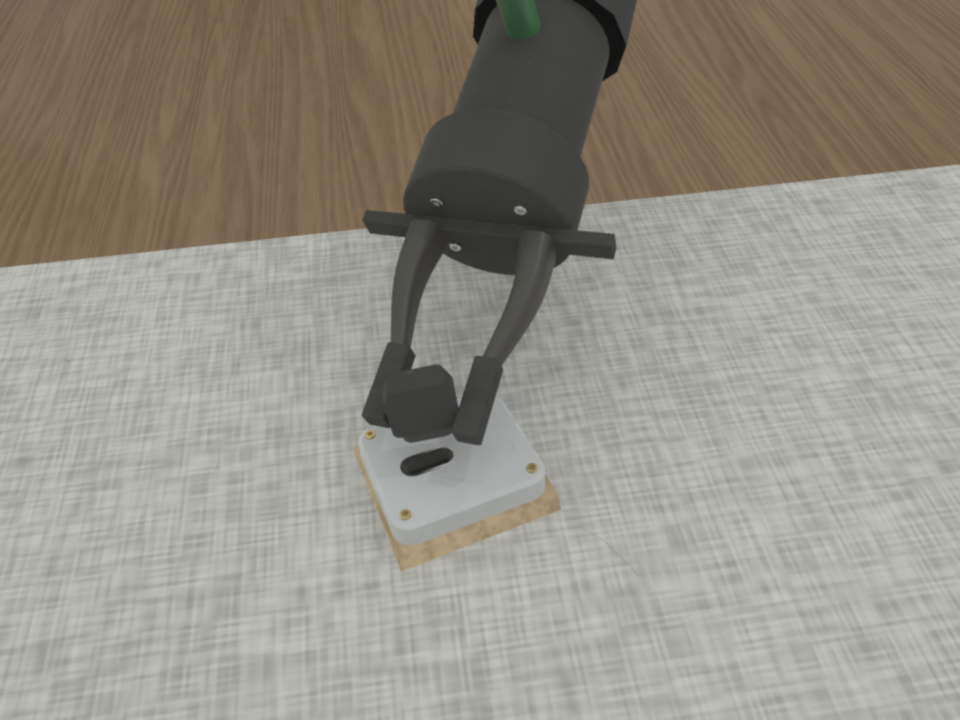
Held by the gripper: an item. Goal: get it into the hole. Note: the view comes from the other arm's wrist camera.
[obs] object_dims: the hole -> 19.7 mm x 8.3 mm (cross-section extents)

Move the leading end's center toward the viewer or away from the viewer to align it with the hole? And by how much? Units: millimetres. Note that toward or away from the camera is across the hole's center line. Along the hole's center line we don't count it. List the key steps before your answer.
Leading end at [428, 432], hole at [428, 460]
Gap along the axis ≈ 12.7 mm
Pushed straight in, it lands at [432, 455]
Its miss has a component of 5.0 px away from the viewer
Scale that way ≈ 2.02 px/mm
Offset = 5.0 / 2.02 = 2.5 mm
So: 2.5 mm toward
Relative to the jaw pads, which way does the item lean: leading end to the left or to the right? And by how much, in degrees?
0 degrees
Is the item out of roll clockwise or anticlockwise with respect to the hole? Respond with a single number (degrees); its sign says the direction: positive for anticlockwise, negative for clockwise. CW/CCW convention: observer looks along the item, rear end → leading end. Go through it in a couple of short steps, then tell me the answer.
Across its leading end, its midline runs from [402, 437] to [454, 426]
Matched to the hole, that would run from [404, 441] to [452, 422]
So it's rolled about 14° clockwise
So: -14
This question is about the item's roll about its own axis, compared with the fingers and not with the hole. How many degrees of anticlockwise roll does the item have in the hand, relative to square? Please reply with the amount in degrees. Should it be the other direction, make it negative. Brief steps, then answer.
Across its leading end, its midline runs from [402, 437] to [454, 426]
Square in the fingers, that would run from [404, 427] to [452, 436]
So it's rolled about 28° anticlockwise
So: 28
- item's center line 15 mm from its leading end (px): [421, 403]
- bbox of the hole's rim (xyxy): [402, 447, 453, 474]
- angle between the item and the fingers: 71 degrees
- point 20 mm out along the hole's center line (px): [422, 423]
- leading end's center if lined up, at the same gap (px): [424, 437]
